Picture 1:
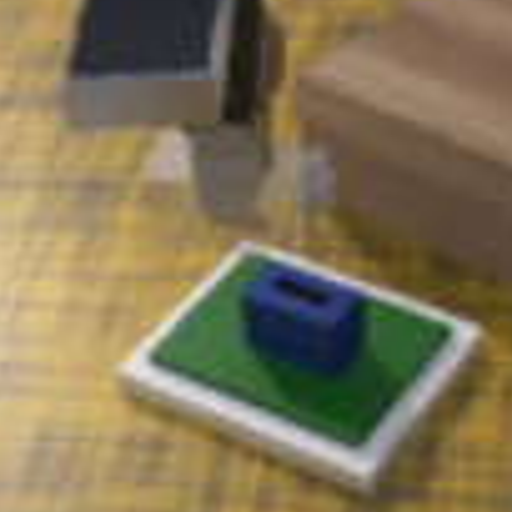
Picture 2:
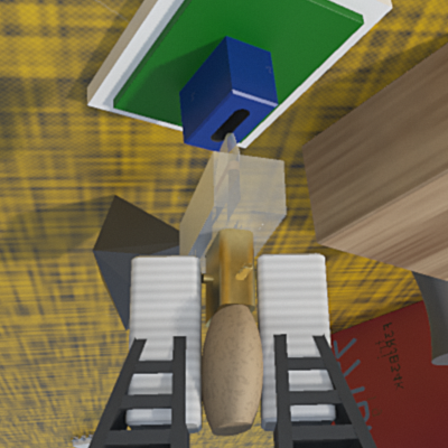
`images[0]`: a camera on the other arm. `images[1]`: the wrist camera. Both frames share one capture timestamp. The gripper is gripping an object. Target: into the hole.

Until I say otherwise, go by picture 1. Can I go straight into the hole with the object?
No. Swing the object's rear end 5° farther from the camera, pivoting on its tip. Roll it 17° clockwise, as seen from its rear end. Move the object 8.8 mm right and 0.5 mm farther from the camera. Then slide it straight in.
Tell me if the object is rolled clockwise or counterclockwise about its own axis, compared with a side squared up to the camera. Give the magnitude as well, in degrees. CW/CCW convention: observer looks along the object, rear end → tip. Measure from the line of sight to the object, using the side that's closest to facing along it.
Can't tell exactly from this view: somewhere between 27° clockwise and 2° counterclockwise. I'd look again from closer, or from another side.
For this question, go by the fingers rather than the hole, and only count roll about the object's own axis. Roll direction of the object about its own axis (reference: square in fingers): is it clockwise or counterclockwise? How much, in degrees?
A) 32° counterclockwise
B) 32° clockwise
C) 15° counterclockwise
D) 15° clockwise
D
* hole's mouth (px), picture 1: (301, 290)
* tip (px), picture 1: (243, 255)
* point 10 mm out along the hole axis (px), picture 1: (297, 244)
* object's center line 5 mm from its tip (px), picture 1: (240, 233)
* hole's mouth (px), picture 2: (229, 126)
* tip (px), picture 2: (226, 142)
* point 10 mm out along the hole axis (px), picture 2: (235, 171)
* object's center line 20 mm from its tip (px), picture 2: (228, 246)
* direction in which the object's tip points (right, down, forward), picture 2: [-0.03, -0.93, 0.36]
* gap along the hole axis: 9.3 mm
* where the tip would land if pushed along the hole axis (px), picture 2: (221, 98)
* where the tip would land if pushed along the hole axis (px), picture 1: (248, 299)
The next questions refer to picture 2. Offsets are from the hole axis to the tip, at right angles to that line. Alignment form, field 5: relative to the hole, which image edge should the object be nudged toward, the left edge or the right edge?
Right edge
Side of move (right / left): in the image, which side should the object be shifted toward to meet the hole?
Right
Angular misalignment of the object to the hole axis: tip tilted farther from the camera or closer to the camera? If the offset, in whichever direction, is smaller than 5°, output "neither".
neither
